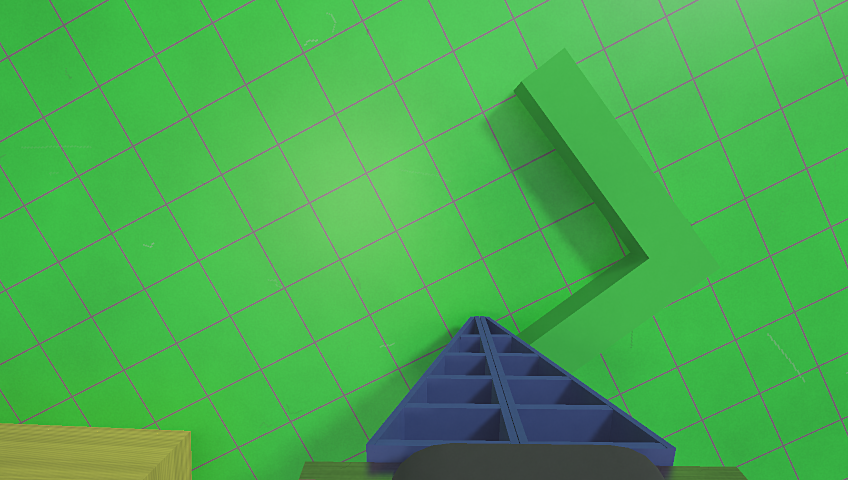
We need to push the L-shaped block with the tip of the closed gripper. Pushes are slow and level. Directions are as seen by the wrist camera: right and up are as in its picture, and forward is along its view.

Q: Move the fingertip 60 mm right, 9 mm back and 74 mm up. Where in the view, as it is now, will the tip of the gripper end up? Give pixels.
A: (644, 134)

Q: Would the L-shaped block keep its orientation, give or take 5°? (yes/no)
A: no
